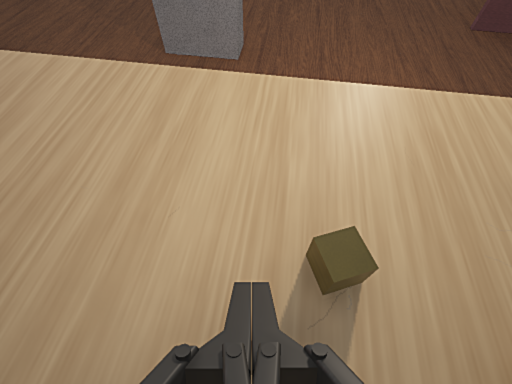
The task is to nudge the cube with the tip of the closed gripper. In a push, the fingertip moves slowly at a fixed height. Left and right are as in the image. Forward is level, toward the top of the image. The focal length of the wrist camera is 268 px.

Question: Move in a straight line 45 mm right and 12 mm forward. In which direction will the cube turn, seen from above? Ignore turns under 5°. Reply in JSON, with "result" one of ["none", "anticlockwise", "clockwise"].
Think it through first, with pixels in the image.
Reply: The push goes from [251, 303] to [347, 278].
In the image, it goes mostly right.
The center of mass is at [338, 260].
The push's line passes below the center of mass.
Pushing right, below the center of mass, turns it counterclockwise.
Answer: {"result": "anticlockwise"}

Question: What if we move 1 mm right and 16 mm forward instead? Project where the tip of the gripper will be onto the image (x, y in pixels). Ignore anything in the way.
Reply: [254, 268]
